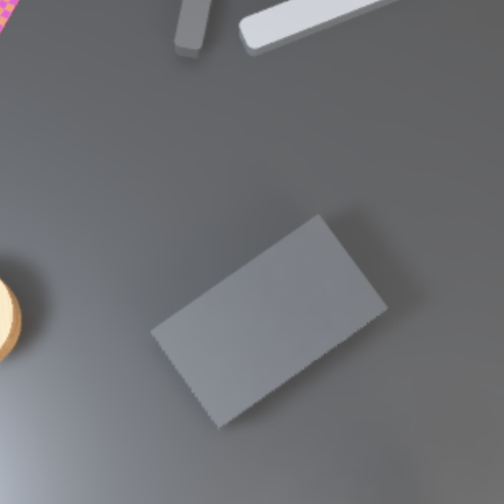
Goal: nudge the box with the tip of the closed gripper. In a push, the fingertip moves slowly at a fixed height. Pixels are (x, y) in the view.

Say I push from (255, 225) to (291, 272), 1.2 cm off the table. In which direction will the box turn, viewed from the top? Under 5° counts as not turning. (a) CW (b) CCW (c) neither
a
